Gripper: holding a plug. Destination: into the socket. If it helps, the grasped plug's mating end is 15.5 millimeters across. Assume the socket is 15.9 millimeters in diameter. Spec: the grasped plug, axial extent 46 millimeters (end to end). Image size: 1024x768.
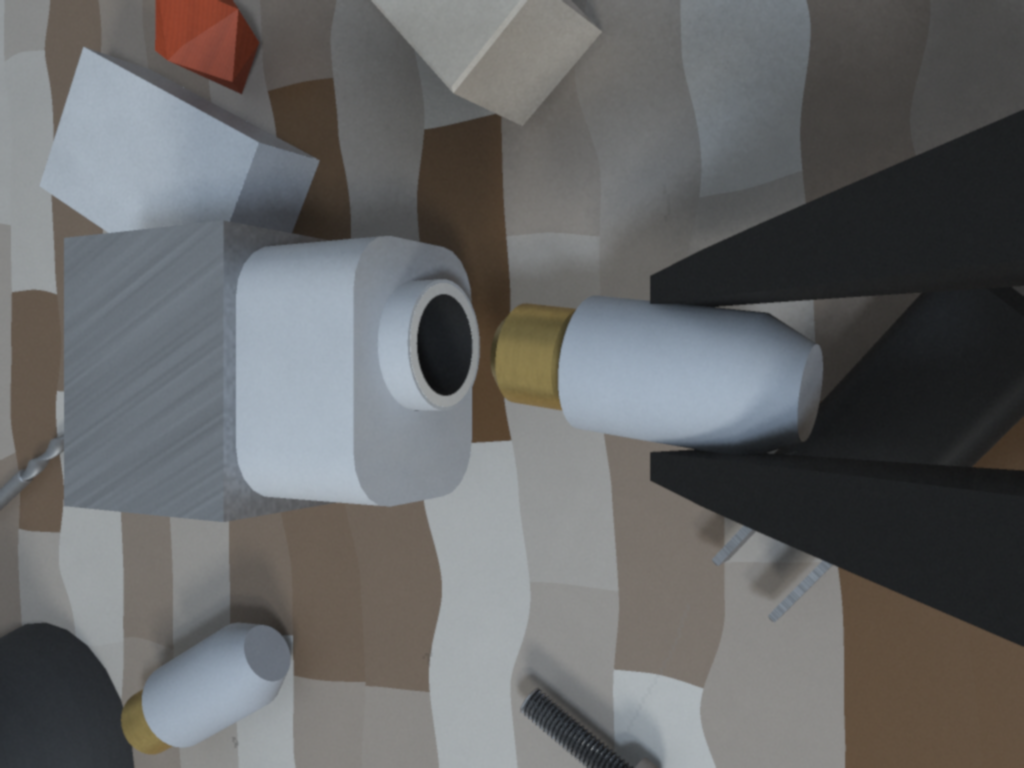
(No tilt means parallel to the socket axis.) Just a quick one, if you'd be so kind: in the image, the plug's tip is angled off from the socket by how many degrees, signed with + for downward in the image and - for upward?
-8°
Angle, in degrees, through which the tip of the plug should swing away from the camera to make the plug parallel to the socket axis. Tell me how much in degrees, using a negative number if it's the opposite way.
0
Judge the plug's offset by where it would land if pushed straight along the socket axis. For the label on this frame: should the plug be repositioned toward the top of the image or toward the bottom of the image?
Top
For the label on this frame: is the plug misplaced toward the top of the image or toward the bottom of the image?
Bottom
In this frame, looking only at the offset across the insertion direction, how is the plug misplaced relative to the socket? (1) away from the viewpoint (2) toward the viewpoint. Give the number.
1
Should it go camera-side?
Yes.
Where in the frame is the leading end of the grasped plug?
[508, 351]
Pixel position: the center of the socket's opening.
[445, 345]
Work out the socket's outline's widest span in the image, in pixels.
102 px
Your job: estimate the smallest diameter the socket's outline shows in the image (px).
56 px
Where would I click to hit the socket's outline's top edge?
[444, 293]
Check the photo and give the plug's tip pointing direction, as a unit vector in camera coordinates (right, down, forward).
[-0.86, -0.13, 0.49]
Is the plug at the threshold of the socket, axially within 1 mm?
no
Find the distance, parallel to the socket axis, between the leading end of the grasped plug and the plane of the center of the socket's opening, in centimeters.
0.84 cm
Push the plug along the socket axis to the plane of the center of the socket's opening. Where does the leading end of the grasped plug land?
[462, 352]
